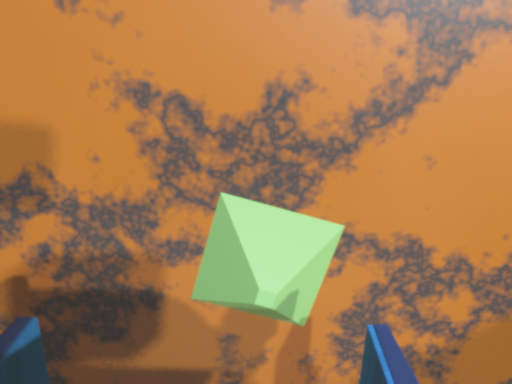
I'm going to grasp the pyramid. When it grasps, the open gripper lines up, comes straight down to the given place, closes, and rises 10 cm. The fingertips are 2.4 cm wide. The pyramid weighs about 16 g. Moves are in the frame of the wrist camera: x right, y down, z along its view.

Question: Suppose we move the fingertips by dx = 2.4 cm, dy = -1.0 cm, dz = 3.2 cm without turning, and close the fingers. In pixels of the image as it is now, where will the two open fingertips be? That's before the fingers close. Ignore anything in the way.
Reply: (159, 288) and (408, 294)

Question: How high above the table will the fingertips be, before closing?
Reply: 1.4 cm

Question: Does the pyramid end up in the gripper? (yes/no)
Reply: no

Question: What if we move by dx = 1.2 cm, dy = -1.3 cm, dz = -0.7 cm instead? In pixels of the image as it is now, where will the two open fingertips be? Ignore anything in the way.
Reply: (79, 310) and (415, 318)

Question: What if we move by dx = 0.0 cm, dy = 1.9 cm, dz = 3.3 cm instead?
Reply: (91, 373) and (338, 379)

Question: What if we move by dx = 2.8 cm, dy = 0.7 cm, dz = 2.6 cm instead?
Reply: (167, 343) and (427, 349)

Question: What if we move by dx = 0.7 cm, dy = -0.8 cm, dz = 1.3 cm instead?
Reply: (90, 310) and (375, 316)
